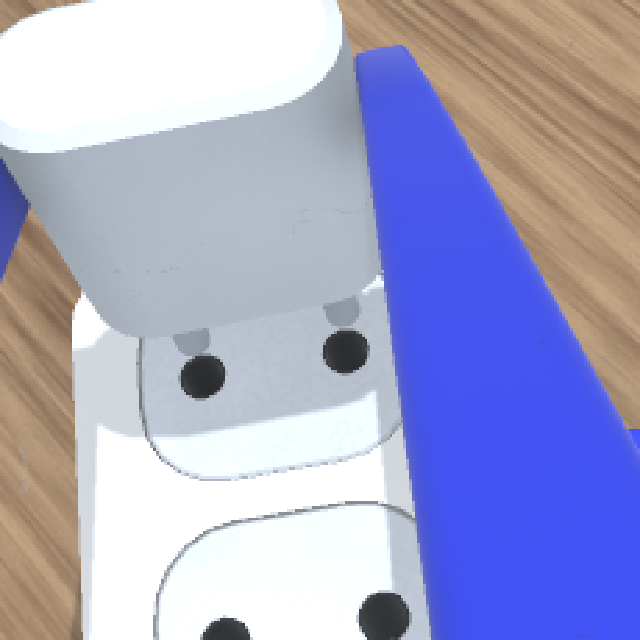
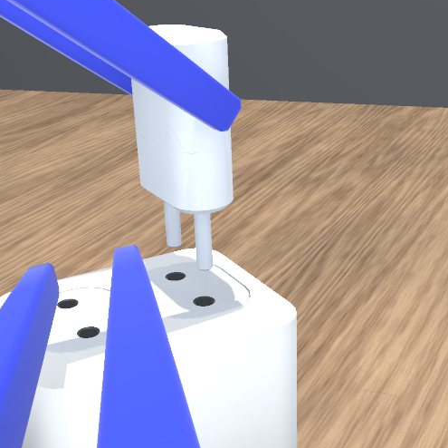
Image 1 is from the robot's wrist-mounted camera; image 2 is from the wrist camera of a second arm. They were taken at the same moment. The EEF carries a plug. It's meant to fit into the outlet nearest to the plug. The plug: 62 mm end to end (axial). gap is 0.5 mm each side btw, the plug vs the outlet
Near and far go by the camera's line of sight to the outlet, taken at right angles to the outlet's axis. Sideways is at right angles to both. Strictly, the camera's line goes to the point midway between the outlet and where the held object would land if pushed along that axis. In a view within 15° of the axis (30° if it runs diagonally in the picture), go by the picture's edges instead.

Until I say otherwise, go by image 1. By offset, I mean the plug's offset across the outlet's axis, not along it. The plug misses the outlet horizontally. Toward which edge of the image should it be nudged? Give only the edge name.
left
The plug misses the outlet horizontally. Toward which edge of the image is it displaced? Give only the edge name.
right
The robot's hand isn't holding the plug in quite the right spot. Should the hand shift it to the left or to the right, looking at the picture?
It should shift it to the left.
